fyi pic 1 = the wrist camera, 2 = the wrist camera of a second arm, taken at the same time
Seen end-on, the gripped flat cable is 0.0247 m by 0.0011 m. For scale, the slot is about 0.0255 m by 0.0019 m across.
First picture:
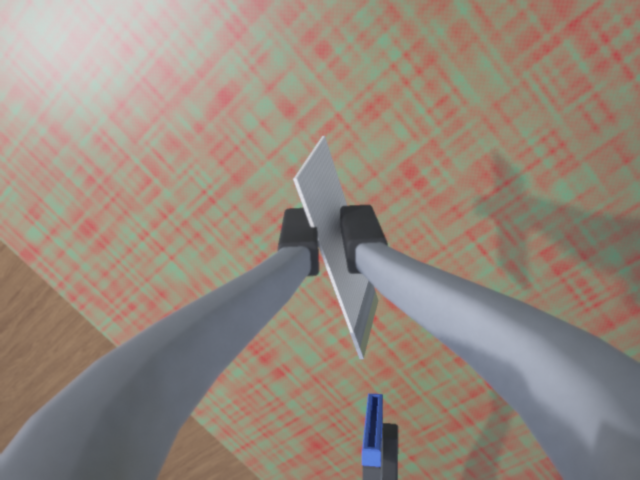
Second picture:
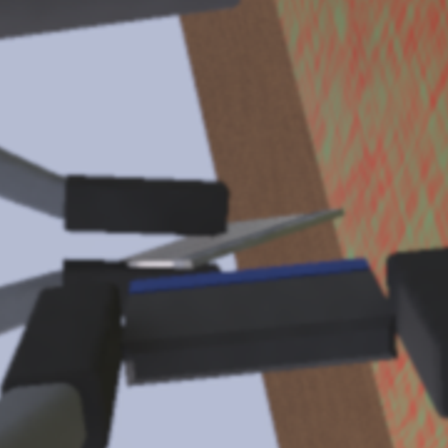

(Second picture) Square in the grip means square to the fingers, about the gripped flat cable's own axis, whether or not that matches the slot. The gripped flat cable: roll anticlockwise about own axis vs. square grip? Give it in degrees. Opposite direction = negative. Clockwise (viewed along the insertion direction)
-17
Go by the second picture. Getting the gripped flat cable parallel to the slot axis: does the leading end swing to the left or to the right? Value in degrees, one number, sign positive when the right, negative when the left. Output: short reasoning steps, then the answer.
Leading end at [269, 237]
50 mm back along its center line: [177, 244]
If it were straight, that would be at [252, 170]
The difference has a component of 88.5 px to the left
At about 5.42 px/mm, that's 88.5 / 5.42 = 16.3 mm
Its back end leans asin(16.3 / 50) = 19° that way, so its leading end points to the right
Answer: -19
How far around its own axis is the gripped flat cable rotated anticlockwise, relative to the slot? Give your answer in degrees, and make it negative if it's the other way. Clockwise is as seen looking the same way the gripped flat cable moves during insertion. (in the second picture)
-10
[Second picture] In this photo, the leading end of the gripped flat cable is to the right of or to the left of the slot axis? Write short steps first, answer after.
Leading end at [269, 237], slot at [250, 287]
Gap along the axis ≈ 27.8 mm
Pushed straight in, it lands at [283, 293]
Its miss has a component of 31.1 px to the right
Scale that way ≈ 8.17 px/mm
Offset = 31.1 / 8.17 = 3.8 mm
Answer: Right
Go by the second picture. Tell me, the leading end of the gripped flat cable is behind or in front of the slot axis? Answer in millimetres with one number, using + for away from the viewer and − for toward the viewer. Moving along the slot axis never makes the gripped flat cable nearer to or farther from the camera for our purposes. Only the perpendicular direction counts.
1.6
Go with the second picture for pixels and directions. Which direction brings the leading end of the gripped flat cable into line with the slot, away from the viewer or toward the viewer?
Toward
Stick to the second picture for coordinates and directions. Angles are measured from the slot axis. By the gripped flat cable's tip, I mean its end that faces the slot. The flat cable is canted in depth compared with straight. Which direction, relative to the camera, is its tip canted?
Toward the camera
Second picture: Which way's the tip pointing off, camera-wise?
Toward the camera.
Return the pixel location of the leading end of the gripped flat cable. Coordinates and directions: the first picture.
[369, 327]
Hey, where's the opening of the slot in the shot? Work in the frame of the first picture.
[373, 418]
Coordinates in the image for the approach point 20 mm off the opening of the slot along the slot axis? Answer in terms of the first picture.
[373, 358]
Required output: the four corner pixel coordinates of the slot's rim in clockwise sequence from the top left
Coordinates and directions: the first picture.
[372, 395], [378, 395], [374, 446], [367, 446]
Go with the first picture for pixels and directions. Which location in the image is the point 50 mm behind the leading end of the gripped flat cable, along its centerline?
[318, 178]
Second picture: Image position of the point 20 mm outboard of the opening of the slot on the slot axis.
[243, 246]
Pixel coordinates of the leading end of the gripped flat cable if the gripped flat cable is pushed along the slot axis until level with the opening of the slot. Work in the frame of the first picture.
[370, 411]
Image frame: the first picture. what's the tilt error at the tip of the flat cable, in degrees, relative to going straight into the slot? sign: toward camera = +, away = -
-18°
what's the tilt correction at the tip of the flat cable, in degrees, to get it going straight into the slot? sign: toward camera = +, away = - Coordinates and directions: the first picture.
+18°
